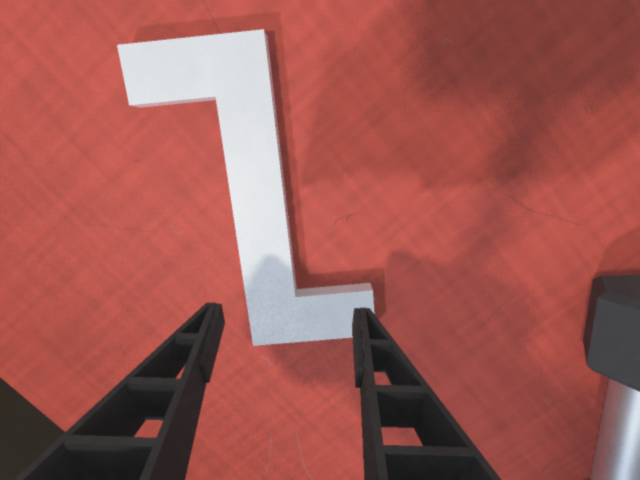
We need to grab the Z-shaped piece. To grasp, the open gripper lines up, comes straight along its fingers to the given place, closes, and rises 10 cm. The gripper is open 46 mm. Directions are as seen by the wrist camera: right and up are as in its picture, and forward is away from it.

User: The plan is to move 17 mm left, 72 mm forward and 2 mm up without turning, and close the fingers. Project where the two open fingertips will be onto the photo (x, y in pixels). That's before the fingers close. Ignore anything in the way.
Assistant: (224, 284) and (309, 287)

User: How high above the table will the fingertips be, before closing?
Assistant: -15 mm

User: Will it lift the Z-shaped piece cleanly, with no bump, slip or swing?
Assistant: No.

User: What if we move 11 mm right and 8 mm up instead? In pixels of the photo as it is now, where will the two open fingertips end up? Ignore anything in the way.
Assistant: (254, 290) and (382, 294)

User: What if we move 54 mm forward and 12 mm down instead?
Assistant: (250, 315) and (343, 318)
